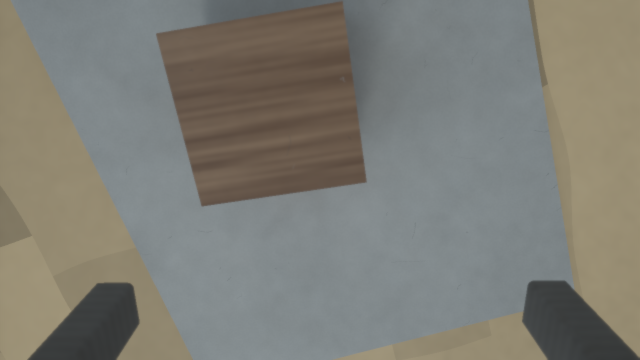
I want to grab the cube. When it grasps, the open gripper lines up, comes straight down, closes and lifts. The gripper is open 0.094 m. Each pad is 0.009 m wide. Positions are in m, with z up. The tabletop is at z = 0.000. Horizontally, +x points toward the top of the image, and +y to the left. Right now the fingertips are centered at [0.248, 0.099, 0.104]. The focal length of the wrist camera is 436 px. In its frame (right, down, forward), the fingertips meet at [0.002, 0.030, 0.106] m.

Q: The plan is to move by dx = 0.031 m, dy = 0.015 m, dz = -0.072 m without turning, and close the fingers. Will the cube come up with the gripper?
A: Yes

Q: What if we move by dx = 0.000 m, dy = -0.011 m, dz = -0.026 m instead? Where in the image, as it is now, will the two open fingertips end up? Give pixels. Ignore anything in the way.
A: [210, 252] and [524, 250]

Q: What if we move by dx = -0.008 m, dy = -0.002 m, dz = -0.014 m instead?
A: [168, 300] and [505, 298]

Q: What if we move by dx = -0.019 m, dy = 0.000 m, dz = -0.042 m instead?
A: [193, 278] and [464, 277]

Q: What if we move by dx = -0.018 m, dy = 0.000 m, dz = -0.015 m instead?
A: [168, 325] and [493, 324]
